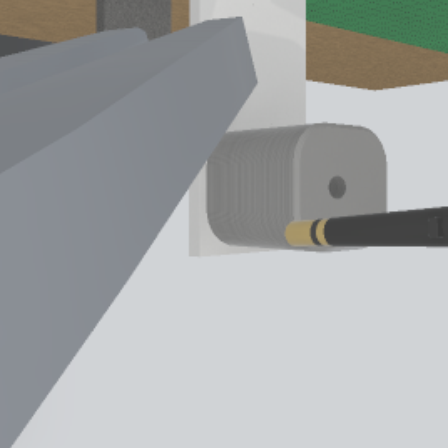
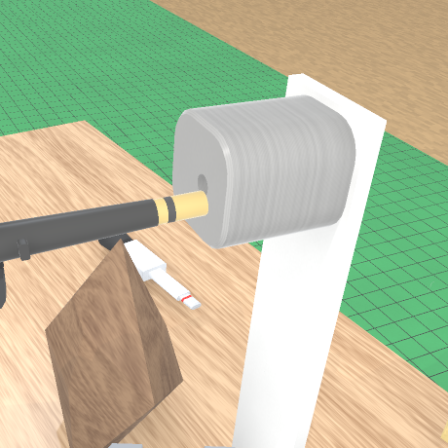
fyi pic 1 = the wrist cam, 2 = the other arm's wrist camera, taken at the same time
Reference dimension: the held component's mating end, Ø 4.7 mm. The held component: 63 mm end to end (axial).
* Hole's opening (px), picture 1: [337, 187]
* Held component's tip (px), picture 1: [294, 233]
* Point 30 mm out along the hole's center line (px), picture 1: [446, 186]
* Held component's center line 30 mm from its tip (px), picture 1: [427, 227]
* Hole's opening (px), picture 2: [202, 185]
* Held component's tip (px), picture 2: [203, 202]
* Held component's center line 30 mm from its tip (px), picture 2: [44, 233]
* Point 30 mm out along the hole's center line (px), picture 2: [73, 206]
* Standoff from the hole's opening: 0.0110 m
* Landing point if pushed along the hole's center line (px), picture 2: [255, 193]
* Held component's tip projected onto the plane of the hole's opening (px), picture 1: [256, 231]
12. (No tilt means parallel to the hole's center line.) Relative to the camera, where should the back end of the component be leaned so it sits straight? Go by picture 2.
Toward the camera
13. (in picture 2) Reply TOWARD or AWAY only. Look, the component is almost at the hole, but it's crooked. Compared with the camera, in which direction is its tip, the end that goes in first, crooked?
TOWARD
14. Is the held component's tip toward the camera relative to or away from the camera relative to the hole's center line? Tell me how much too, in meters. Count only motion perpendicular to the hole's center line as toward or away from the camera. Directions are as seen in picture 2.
Toward, 0.0228 m
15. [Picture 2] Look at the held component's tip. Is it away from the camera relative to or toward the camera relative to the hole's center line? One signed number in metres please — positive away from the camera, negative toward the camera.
-0.0228
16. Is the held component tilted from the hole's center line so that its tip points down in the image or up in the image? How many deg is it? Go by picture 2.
Up, 1°
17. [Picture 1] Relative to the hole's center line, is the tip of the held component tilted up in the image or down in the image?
Down
